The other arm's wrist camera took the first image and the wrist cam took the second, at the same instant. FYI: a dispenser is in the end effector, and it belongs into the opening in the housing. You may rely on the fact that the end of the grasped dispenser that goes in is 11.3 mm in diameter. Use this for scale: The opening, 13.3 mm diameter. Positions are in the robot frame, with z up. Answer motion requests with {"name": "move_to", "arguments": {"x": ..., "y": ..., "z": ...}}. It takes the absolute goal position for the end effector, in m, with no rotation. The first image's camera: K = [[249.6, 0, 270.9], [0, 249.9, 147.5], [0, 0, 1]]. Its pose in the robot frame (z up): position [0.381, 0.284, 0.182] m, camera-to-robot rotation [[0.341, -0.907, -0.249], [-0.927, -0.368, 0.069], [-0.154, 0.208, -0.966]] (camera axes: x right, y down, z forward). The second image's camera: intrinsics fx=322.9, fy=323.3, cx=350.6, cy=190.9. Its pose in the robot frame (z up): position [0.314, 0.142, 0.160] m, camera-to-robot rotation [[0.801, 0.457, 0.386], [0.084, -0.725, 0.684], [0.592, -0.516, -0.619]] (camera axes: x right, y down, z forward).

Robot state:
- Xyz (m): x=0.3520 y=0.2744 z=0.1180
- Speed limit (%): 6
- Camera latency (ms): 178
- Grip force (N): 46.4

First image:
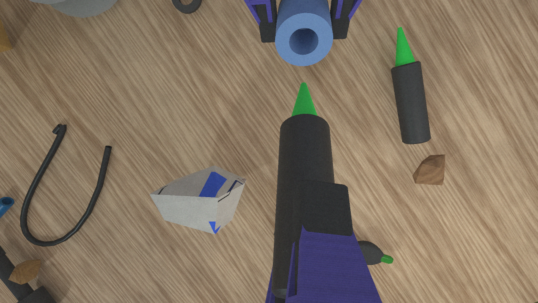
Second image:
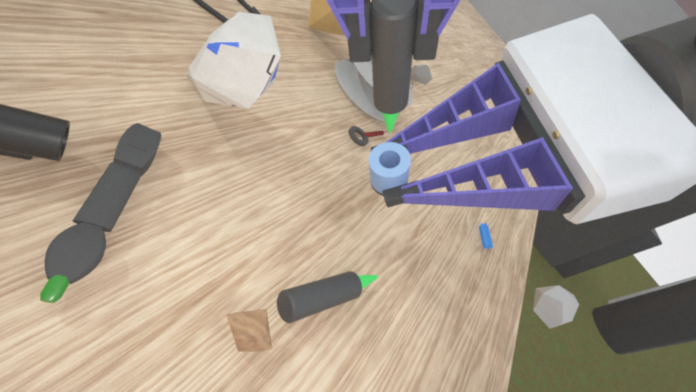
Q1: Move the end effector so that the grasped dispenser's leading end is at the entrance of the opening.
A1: {"name": "move_to", "arguments": {"x": 0.3699, "y": 0.2822, "z": 0.0975}}
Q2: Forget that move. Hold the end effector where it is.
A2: {"name": "move_to", "arguments": {"x": 0.3520, "y": 0.2744, "z": 0.1180}}
